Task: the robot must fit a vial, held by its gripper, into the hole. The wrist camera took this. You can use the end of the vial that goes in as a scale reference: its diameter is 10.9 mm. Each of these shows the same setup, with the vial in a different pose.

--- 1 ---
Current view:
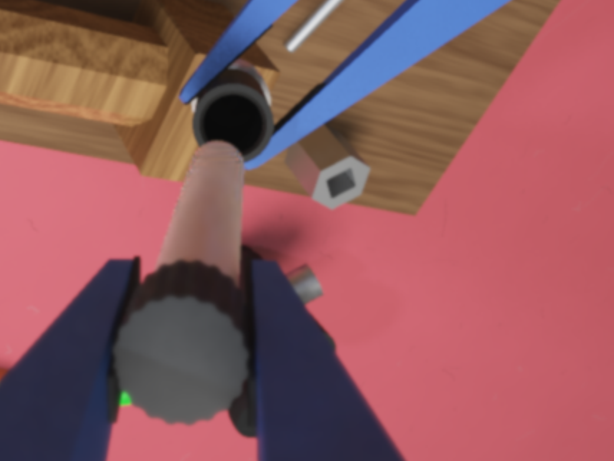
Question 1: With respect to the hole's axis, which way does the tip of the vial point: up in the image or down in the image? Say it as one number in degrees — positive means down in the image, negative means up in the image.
-1

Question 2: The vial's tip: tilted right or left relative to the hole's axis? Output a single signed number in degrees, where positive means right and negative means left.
2

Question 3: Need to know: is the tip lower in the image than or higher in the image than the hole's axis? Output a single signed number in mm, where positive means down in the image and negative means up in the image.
4.2

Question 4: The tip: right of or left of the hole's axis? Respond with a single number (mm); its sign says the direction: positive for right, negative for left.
-3.4

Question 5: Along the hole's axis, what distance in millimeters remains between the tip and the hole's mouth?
Can't tell exactly from nearly end-on: roughly 15 to 39 mm. A look from the side would help.

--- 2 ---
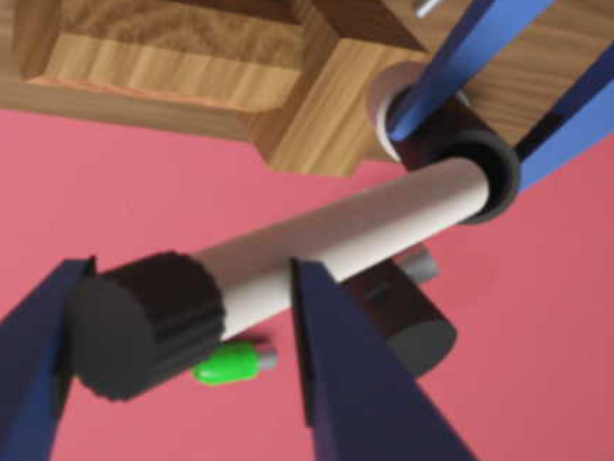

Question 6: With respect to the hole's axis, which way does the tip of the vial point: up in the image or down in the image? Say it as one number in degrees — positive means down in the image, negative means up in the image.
4

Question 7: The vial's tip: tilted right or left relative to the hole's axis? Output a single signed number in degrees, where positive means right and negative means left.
33

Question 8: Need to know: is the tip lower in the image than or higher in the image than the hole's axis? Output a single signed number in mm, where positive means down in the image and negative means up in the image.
0.0

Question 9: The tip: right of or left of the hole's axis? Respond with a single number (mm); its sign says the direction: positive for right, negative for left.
-3.0

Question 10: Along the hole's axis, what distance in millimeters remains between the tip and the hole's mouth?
5.5 mm

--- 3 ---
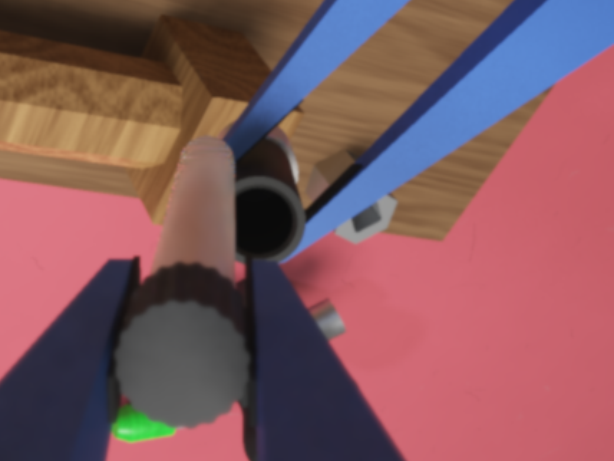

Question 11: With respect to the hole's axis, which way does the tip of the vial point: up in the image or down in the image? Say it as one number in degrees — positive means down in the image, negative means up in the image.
0

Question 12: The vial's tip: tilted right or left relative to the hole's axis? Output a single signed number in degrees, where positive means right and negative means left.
0

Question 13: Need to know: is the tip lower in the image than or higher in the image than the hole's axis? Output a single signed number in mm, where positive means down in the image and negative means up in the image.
-12.8

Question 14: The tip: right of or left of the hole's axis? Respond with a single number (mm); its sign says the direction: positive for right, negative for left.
-10.6

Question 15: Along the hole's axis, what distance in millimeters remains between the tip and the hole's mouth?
2.0 mm

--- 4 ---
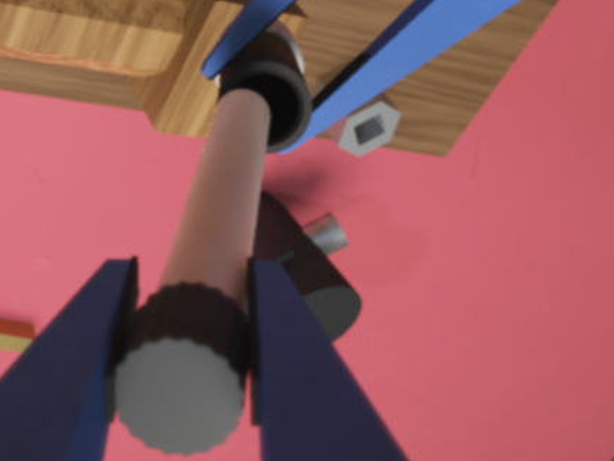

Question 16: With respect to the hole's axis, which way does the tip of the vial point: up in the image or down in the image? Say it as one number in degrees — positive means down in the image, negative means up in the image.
-4

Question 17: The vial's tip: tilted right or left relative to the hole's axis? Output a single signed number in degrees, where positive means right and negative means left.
4

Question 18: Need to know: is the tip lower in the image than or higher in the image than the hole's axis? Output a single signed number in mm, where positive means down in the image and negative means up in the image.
0.6

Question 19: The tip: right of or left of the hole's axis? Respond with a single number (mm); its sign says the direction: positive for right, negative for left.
-4.4

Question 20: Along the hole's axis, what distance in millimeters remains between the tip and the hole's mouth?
Can't tell exactly from nearly end-on: roughly 0 to 9 mm. A look from the side would help.

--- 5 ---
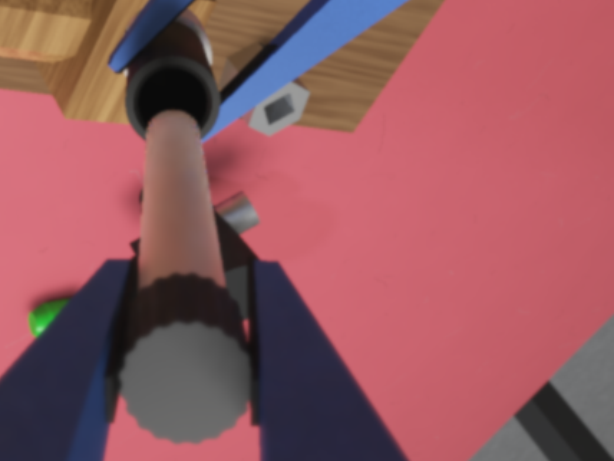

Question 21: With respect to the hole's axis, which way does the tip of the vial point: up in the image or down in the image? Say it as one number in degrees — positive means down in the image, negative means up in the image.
1

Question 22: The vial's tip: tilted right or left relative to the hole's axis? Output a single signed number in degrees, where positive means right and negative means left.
1

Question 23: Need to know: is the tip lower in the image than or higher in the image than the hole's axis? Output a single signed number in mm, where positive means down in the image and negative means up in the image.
6.5

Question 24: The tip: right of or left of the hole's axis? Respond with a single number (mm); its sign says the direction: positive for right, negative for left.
0.1

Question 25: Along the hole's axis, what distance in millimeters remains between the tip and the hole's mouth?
Can't tell exactly from nearly end-on: roughly 0 to 6 mm. A look from the side would help.

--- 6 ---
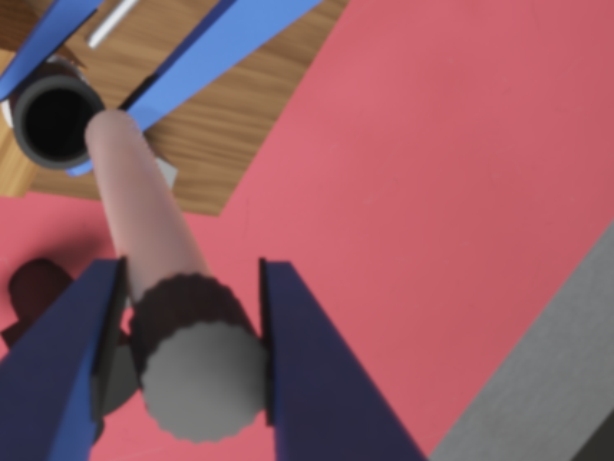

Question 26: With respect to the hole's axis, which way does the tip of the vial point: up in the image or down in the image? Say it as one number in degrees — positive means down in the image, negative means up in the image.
-7

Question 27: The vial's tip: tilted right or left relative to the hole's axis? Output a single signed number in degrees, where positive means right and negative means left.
2

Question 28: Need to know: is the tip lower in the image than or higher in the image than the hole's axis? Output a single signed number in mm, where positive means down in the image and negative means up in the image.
2.2

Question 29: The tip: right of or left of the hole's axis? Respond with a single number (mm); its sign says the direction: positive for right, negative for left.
10.1

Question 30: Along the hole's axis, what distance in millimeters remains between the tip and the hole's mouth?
Can't tell exactly from nearly end-on: roughly 0 to 7 mm. A look from the side would help.

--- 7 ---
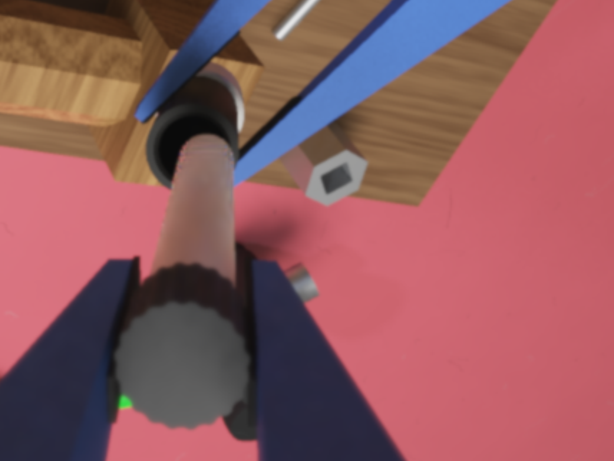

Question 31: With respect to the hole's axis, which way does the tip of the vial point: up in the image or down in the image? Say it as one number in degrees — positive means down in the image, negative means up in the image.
0

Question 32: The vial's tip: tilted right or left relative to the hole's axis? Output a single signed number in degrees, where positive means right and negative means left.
0

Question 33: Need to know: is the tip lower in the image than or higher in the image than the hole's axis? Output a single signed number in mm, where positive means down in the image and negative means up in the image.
1.5

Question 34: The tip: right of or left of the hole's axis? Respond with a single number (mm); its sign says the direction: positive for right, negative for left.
3.0

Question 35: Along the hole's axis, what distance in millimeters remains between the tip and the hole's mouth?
Can't tell exactly from nearly end-on: roughly 0 to 8 mm. A look from the side would help.
